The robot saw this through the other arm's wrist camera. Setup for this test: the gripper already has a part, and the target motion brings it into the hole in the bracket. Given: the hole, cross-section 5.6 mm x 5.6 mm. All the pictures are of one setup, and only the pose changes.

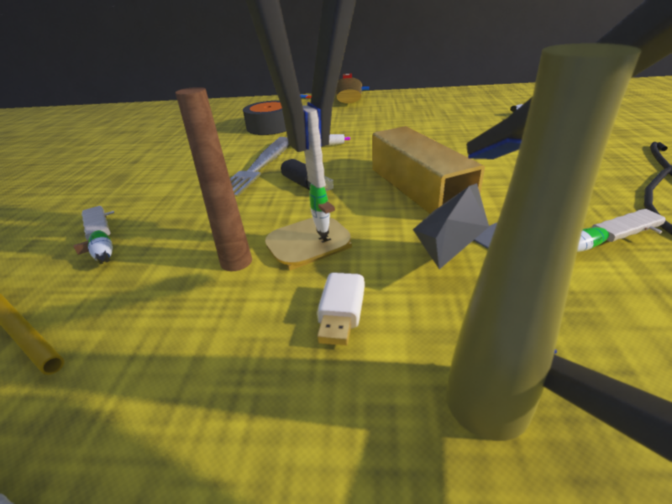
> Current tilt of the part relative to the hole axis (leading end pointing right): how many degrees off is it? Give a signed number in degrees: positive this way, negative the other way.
1
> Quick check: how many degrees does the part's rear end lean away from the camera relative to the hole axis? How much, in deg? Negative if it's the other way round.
-1
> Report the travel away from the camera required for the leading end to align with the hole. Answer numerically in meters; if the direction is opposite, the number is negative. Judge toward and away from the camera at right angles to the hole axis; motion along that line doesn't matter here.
-0.001
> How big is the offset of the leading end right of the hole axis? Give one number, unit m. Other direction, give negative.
-0.001
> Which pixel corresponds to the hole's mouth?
(324, 238)
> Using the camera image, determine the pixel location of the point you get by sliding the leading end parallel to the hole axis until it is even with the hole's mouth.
(323, 237)
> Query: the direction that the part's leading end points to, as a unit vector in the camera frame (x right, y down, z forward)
[0.09, 0.80, 0.59]
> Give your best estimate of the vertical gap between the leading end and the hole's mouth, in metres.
0.001 m

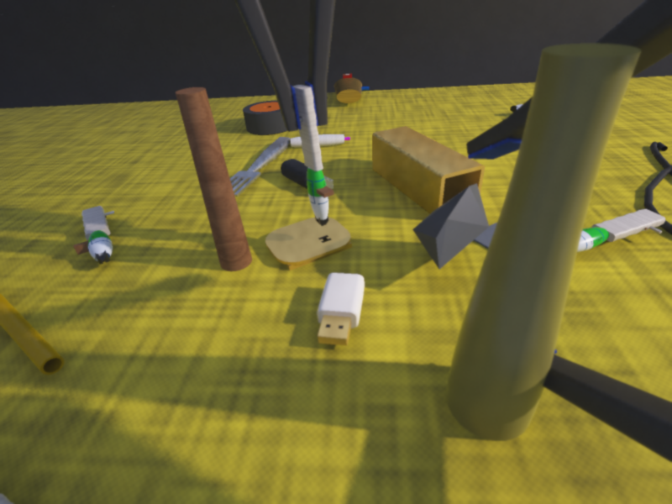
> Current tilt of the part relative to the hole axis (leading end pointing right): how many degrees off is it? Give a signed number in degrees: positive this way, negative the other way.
3
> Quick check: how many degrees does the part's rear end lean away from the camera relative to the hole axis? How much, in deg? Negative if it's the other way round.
2
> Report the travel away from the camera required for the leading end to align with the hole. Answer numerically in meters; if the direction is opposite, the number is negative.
0.002
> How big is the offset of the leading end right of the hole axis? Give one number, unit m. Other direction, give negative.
0.000
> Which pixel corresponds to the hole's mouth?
(324, 238)
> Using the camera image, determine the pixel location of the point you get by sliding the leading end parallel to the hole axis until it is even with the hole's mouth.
(324, 240)
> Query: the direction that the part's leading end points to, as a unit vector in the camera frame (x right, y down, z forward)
[0.11, 0.82, 0.56]
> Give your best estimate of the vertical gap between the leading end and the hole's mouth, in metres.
0.011 m
